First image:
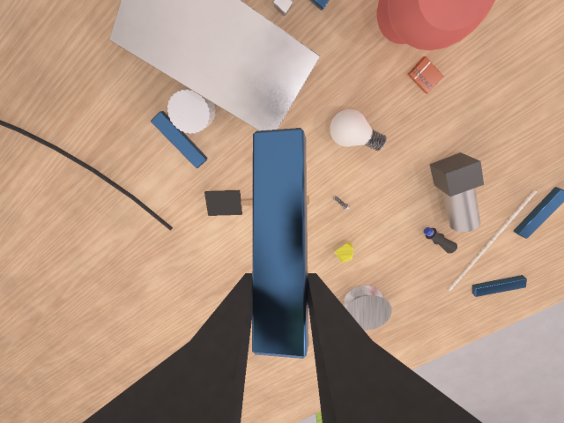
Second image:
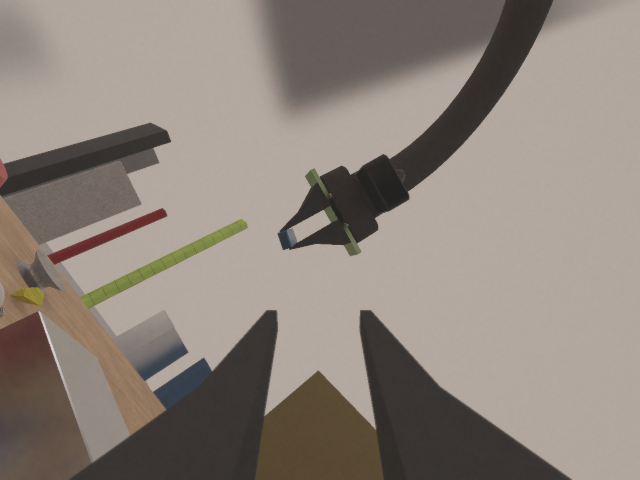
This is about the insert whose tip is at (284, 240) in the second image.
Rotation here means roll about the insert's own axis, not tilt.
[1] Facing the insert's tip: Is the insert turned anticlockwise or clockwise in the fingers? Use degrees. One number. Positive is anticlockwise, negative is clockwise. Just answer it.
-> -11

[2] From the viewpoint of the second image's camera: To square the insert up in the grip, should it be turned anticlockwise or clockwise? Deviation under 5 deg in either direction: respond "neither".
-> anticlockwise

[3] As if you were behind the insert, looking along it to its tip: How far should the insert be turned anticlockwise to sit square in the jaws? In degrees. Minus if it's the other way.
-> -11
